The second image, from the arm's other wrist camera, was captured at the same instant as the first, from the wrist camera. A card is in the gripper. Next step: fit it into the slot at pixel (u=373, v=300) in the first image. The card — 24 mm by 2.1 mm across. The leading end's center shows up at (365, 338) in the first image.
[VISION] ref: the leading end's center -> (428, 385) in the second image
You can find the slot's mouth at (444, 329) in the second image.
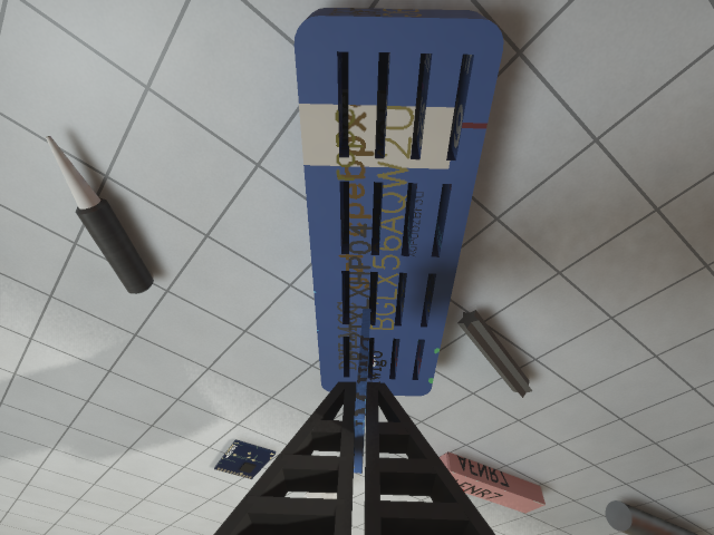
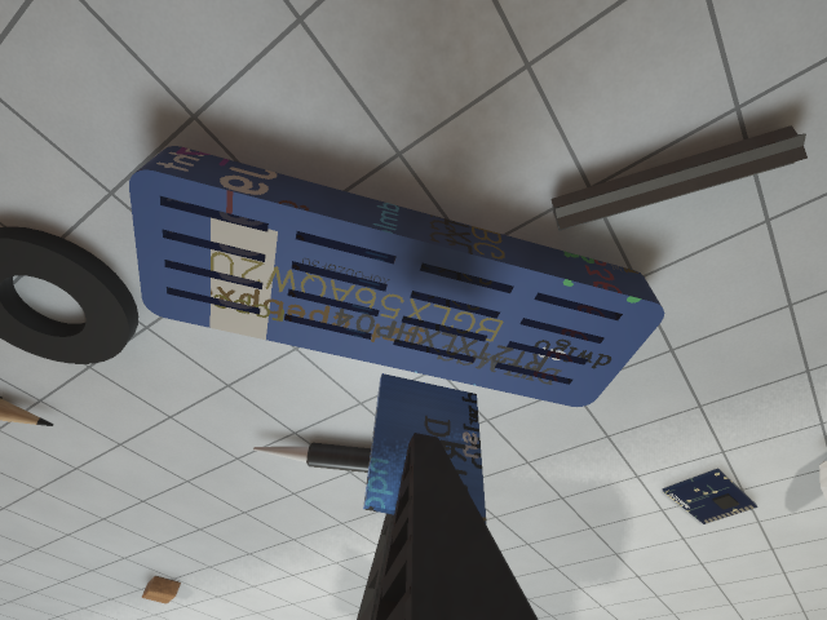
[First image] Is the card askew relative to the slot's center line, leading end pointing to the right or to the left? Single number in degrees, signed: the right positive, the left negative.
+1
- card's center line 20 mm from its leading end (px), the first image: (361, 400)
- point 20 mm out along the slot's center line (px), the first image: (372, 348)
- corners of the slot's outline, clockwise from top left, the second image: (403, 315), (487, 335), (484, 341), (400, 322)
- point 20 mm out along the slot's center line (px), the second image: (446, 385)
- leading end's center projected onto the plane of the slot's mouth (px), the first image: (367, 291)
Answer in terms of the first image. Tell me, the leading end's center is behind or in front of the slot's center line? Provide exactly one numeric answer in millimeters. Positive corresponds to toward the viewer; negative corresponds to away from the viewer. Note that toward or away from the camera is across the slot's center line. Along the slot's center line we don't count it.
+3.8
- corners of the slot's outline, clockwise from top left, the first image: (370, 271), (378, 271), (375, 325), (368, 325)
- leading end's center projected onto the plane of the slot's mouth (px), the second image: (429, 331)
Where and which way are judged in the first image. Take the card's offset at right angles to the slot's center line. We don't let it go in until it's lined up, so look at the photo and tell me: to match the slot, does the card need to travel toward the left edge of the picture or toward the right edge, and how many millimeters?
Toward the right edge, 1.9 mm
